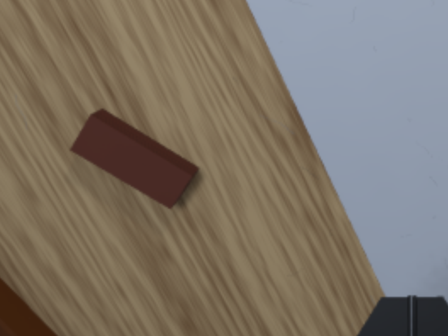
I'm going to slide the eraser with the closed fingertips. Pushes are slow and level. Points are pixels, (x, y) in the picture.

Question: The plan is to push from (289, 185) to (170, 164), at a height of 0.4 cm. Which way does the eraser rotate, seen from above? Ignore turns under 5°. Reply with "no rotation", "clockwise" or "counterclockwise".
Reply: no rotation
